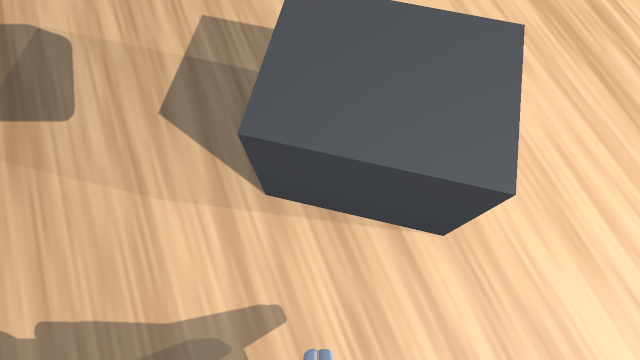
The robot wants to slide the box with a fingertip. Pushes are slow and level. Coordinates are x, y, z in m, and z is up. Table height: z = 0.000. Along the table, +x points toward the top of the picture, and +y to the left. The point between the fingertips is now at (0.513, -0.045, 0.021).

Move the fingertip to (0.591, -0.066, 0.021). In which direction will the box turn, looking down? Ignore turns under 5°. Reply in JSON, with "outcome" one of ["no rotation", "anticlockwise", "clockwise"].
{"outcome": "no rotation"}

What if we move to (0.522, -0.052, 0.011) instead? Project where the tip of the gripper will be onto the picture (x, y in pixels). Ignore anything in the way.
(337, 324)

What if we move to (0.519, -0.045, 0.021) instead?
(318, 335)

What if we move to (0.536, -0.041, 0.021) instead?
(306, 286)

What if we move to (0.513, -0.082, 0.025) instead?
(427, 355)
